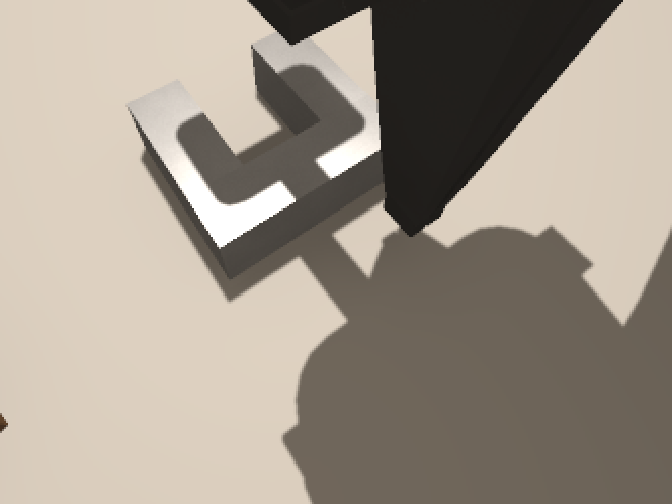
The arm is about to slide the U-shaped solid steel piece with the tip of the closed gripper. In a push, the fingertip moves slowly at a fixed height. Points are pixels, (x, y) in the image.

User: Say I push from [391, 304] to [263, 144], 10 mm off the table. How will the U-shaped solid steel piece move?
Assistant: It slides along with almost no turn.
